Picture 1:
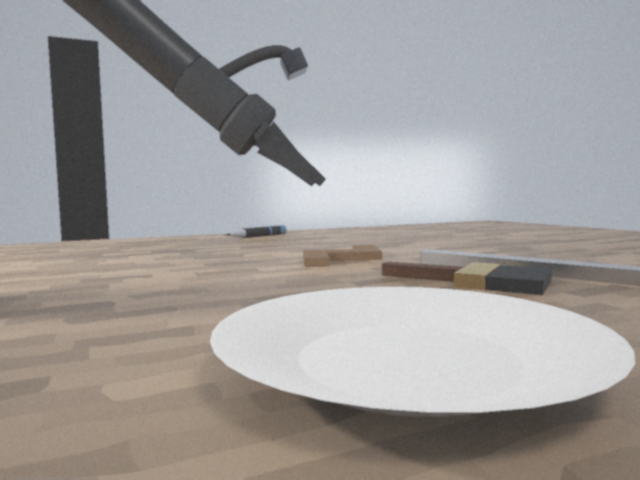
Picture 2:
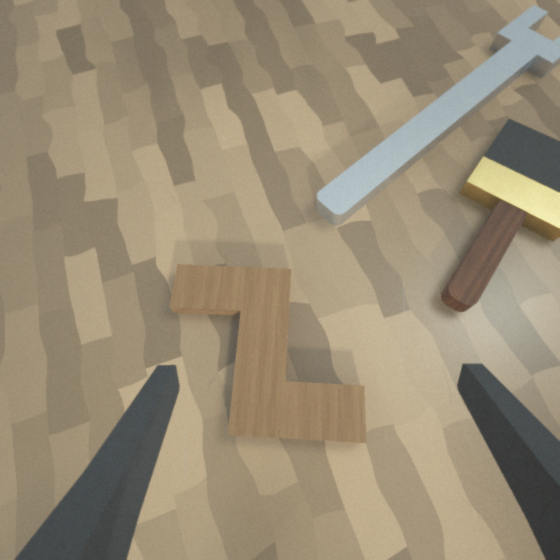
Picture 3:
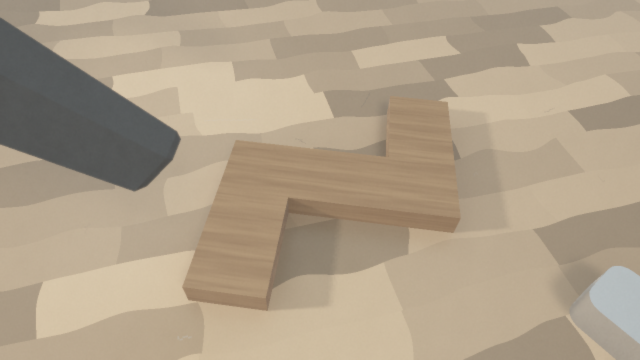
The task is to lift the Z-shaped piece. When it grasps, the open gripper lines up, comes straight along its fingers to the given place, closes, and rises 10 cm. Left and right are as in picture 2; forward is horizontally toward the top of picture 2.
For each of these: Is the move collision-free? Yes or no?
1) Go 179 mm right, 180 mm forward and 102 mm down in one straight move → No
